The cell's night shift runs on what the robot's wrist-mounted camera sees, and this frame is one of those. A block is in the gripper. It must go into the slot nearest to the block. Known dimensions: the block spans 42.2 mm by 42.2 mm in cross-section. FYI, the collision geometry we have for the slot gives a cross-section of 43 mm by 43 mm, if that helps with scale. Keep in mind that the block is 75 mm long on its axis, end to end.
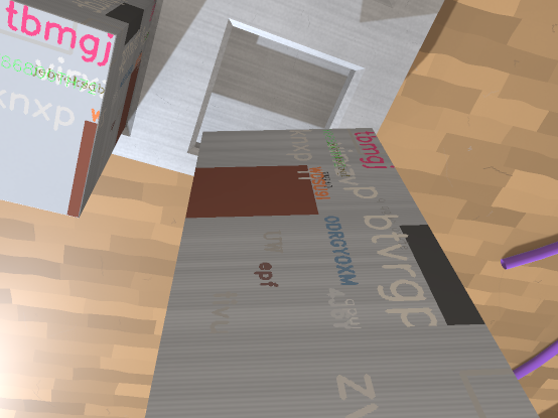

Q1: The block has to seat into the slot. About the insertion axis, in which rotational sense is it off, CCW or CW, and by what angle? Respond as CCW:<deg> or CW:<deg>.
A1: CCW:20.8
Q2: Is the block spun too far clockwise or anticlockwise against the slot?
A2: anticlockwise
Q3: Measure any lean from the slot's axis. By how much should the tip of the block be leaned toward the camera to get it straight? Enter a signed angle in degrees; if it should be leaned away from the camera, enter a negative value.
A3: -1.8°
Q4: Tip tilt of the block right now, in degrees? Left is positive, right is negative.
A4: -3.8°
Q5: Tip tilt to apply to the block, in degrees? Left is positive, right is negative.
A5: +3.8°
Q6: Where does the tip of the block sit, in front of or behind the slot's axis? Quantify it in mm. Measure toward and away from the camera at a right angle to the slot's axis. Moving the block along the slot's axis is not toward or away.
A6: 11.0 mm behind
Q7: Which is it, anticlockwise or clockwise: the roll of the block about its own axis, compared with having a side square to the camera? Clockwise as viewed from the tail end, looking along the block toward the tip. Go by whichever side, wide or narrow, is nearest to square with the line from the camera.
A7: clockwise
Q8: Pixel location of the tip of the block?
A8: [286, 199]
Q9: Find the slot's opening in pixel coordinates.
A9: [273, 111]
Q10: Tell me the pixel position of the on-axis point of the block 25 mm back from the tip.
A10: [294, 261]
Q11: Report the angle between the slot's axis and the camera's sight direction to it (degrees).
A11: 20.5
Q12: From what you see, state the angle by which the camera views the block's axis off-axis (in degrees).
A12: 33.9
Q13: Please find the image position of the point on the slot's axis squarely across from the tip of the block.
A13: [289, 161]
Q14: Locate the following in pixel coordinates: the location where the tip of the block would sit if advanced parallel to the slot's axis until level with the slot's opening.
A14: [271, 143]
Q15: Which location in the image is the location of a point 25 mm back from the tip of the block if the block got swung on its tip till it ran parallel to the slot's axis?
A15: [301, 256]
